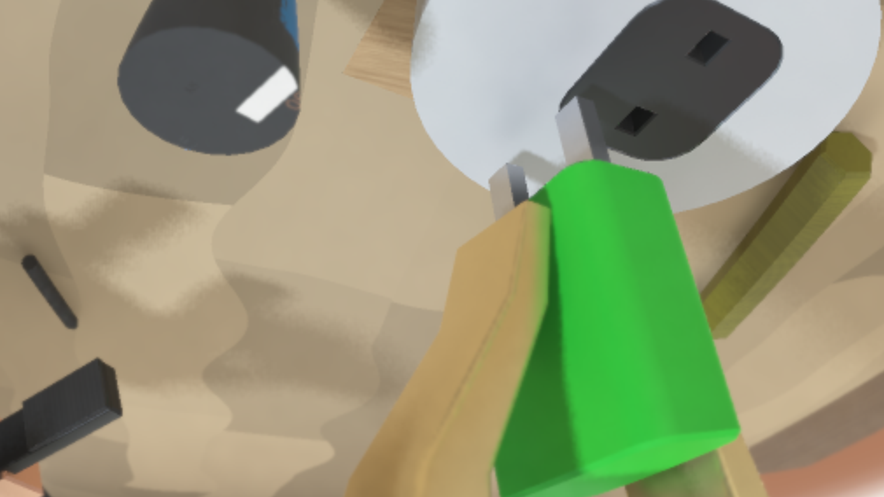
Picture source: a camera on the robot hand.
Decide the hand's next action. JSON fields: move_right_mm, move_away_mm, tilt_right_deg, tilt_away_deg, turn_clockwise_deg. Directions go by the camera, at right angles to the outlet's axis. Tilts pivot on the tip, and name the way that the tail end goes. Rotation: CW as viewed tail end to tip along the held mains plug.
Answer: {"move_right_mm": 26.0, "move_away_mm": -3.5, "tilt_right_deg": -6, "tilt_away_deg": -7, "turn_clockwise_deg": -4}
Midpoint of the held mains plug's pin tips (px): (537, 140)
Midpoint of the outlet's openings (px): (670, 86)
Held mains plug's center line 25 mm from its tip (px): (564, 259)
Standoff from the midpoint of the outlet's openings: 0.0052 m
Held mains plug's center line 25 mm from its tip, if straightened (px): (545, 255)
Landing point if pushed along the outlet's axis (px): (536, 119)
